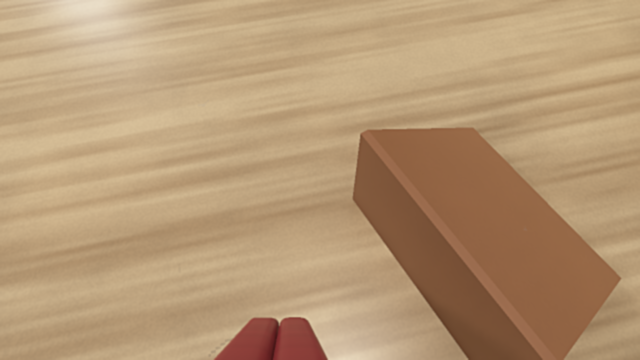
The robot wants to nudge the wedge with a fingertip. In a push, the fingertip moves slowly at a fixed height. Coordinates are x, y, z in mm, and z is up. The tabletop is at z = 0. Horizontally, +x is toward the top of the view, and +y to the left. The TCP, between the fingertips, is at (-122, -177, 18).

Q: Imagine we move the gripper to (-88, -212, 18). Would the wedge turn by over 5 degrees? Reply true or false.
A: true

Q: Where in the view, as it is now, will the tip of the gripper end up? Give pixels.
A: (423, 190)
